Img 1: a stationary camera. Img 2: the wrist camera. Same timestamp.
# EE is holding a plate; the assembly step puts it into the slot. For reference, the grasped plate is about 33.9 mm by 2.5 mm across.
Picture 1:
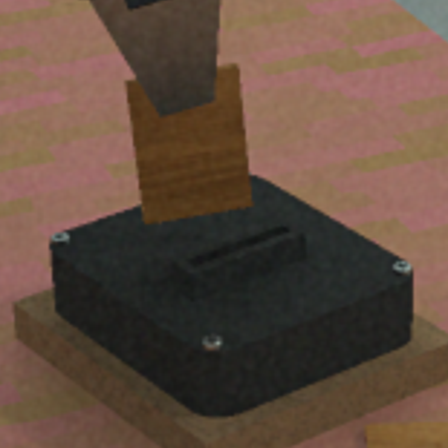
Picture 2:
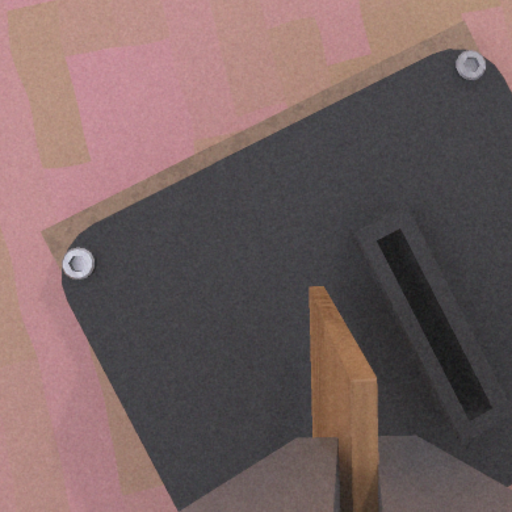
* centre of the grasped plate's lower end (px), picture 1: (198, 213)
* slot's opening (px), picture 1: (238, 245)
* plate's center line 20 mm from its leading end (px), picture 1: (191, 158)
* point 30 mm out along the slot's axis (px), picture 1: (235, 156)
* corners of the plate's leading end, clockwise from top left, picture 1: (143, 220), (251, 202), (252, 206), (144, 225)
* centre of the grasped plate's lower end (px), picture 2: (318, 383)
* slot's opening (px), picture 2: (434, 325)
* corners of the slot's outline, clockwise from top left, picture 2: (376, 240), (400, 228), (492, 408), (469, 421)
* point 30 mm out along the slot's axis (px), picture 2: (485, 365)
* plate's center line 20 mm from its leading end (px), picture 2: (331, 431)
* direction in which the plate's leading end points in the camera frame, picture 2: [-0.15, -0.05, 0.99]
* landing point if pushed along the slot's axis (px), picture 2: (318, 381)
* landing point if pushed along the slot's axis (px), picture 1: (198, 217)

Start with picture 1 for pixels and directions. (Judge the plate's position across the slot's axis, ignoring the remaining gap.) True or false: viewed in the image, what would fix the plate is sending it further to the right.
True

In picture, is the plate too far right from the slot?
No

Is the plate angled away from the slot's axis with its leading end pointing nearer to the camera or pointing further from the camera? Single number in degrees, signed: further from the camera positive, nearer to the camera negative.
4

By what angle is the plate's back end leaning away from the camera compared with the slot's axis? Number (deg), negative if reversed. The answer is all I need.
-4

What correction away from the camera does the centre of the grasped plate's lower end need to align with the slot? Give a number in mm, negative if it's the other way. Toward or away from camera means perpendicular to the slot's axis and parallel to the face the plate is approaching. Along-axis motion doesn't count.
-19.4

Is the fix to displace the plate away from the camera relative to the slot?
No

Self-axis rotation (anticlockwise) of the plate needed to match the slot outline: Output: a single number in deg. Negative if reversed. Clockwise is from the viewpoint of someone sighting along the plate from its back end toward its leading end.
26

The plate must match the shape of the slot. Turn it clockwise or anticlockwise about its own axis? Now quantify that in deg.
26 deg anticlockwise

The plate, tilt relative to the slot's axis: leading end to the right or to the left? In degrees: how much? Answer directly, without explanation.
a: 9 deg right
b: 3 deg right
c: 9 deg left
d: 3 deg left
b

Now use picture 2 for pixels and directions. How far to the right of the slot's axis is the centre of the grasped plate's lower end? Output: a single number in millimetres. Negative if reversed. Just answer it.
-20.7

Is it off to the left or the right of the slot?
left

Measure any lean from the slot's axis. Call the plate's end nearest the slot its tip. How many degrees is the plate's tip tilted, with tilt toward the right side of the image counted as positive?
-4°

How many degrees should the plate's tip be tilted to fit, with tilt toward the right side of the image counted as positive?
4°
